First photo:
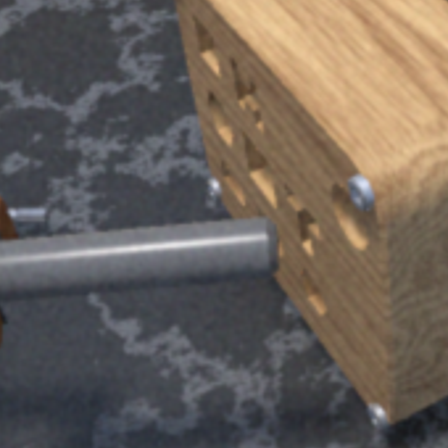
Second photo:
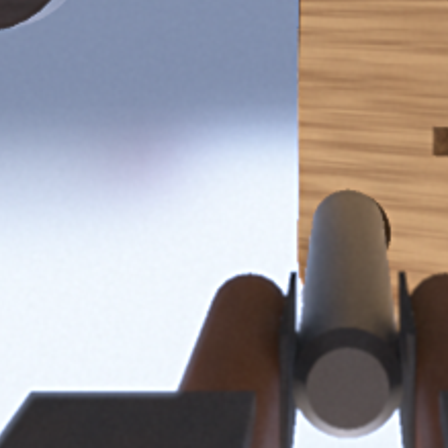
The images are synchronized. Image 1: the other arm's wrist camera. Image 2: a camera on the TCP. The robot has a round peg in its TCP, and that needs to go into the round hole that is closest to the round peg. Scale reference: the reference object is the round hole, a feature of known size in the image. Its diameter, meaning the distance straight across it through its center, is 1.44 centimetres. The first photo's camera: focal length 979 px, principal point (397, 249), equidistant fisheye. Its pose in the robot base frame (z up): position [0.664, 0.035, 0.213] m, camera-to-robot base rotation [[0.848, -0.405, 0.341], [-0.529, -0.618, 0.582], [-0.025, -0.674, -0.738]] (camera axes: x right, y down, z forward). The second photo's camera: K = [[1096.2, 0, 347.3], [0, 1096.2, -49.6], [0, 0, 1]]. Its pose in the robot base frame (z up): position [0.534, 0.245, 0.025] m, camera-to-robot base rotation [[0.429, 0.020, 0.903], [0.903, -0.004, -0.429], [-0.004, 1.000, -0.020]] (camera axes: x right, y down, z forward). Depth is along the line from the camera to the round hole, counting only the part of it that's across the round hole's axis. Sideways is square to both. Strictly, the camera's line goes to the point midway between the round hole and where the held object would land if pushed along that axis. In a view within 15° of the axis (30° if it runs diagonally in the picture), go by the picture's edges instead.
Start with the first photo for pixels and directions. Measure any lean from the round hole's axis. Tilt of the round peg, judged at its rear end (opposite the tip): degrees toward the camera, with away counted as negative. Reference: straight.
-17°
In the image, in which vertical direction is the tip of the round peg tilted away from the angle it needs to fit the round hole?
Down
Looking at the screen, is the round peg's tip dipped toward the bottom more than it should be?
Yes
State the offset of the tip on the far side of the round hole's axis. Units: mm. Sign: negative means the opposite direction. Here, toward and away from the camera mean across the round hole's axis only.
+6.8
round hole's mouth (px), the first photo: (348, 216)
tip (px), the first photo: (278, 246)
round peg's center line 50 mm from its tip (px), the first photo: (39, 268)
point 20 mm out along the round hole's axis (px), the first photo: (259, 258)
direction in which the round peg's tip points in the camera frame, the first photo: [0.99, -0.09, 0.07]
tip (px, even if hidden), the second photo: (347, 222)
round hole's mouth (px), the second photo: (356, 230)
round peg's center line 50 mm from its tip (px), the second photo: (347, 316)
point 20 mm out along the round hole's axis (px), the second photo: (307, 254)
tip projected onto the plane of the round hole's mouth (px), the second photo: (379, 207)
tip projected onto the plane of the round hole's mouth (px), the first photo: (338, 219)
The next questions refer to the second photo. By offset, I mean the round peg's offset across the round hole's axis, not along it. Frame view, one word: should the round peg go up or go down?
down
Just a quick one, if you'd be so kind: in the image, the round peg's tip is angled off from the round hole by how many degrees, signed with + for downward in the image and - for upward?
-13°
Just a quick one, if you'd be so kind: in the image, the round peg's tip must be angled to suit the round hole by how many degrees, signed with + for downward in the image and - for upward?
+13°
